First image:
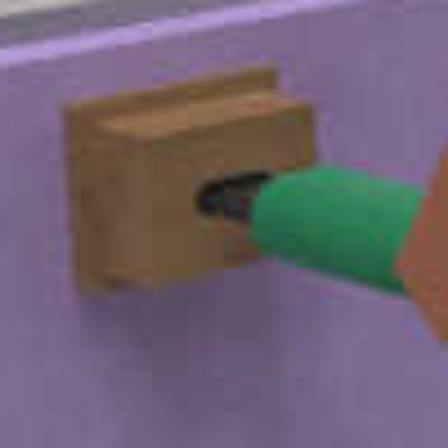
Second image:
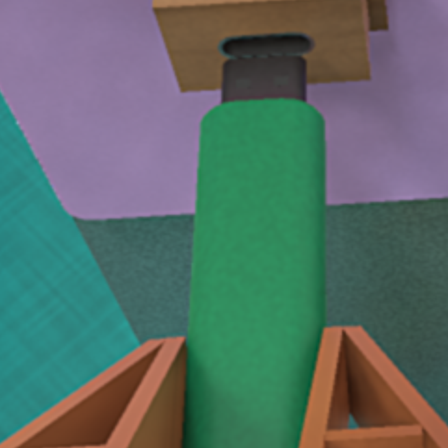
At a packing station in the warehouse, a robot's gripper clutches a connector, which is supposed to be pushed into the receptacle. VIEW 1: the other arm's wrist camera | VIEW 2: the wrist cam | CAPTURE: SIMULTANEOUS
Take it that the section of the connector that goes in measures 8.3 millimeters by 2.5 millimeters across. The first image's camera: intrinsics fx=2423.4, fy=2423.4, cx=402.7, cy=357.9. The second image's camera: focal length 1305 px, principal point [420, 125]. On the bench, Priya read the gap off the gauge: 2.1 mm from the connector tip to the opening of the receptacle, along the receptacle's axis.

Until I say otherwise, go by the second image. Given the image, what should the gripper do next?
It's lined up and straight, so slide it straight in.
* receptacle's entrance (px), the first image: [236, 193]
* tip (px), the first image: [249, 197]
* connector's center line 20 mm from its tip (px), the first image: [395, 238]
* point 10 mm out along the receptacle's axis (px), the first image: [306, 212]
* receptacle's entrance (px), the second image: [266, 45]
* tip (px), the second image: [264, 62]
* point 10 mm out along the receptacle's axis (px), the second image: [264, 129]
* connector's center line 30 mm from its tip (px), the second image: [257, 342]
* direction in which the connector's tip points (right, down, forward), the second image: [-0.05, -0.83, 0.55]
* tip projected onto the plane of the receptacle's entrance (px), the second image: [265, 45]
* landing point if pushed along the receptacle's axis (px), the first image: [235, 193]
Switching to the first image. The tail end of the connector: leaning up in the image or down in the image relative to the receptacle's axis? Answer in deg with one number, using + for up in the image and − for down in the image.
0
